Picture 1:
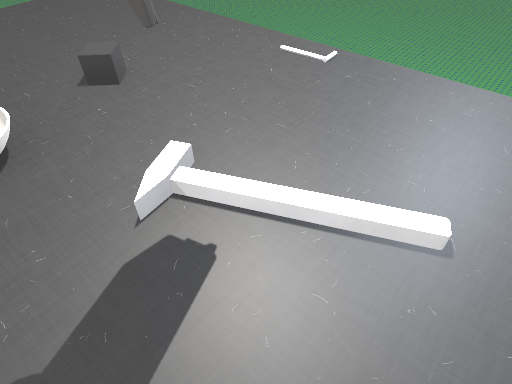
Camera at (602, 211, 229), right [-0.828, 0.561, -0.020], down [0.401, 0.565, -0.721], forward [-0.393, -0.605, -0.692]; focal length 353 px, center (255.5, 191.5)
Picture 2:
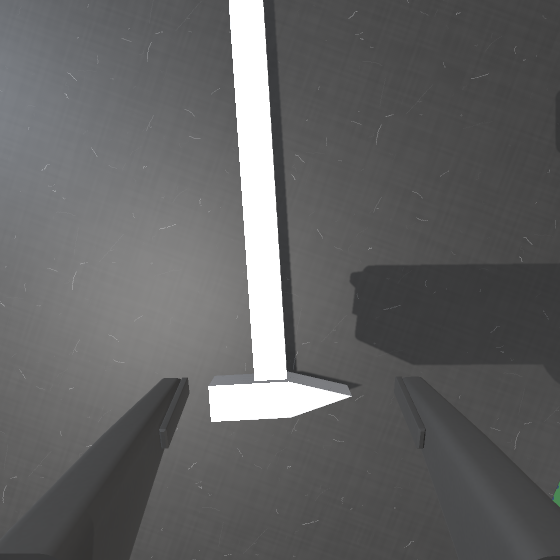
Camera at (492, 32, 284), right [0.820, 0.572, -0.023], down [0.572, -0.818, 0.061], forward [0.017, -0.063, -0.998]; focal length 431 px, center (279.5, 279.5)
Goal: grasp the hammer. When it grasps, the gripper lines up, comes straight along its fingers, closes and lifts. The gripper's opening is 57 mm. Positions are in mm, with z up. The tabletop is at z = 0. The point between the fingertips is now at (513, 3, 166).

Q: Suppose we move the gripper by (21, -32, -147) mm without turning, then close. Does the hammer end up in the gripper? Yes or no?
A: No
